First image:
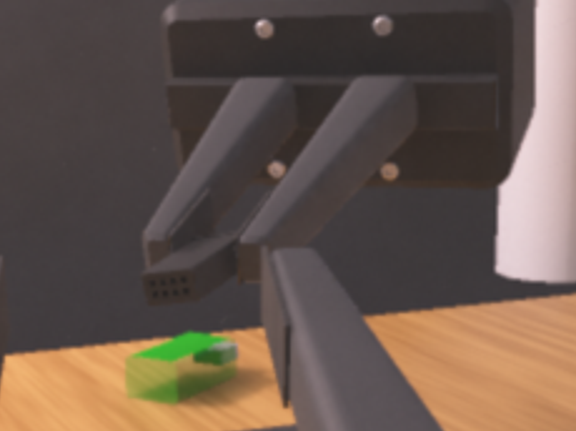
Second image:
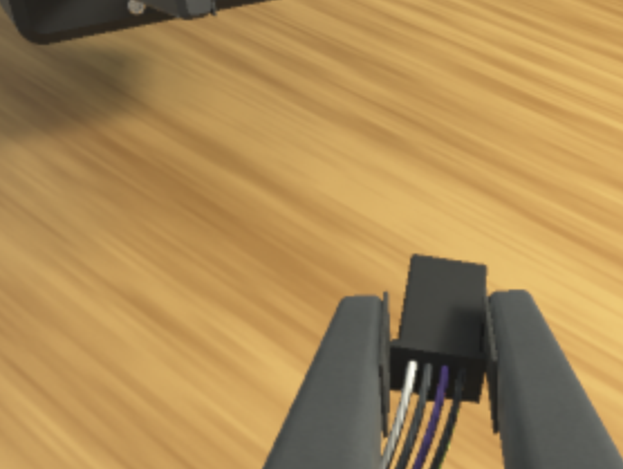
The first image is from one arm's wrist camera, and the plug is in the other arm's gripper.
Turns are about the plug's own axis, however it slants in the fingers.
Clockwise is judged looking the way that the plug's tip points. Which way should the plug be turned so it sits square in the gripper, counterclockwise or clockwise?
Counterclockwise
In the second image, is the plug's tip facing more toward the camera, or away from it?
Away
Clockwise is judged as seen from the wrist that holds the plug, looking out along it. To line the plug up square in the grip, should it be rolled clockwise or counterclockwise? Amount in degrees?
Counterclockwise, 10 deg
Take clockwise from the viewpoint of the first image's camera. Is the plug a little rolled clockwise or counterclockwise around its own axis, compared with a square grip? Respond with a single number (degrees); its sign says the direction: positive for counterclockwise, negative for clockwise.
10
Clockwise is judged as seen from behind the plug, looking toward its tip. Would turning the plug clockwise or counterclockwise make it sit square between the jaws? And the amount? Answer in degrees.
Counterclockwise, 10 deg
